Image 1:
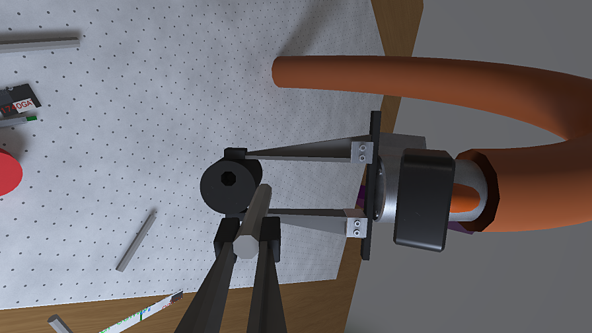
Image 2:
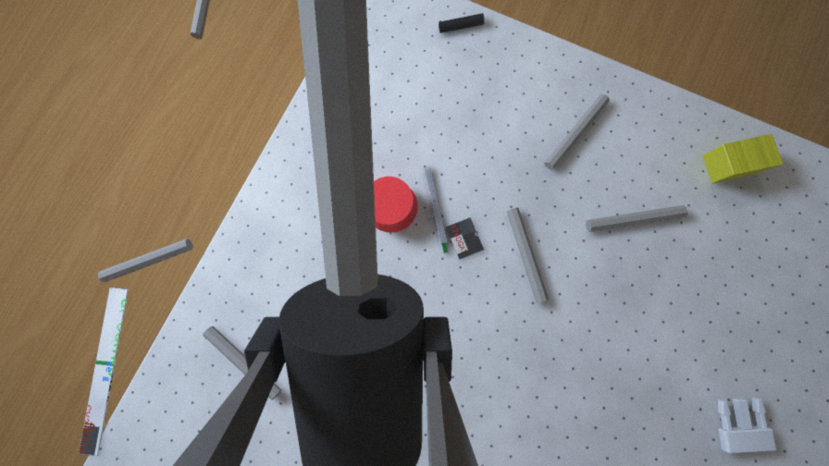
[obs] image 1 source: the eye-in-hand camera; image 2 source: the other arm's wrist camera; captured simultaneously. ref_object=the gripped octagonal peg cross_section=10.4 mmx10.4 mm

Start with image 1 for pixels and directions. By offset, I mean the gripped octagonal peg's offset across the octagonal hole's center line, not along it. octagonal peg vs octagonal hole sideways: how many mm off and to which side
30.7 mm, right

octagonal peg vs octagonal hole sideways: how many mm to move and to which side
30.7 mm, left

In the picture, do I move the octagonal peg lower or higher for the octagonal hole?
Move it higher in the picture.

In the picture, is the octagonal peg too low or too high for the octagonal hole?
It's too low in the picture.
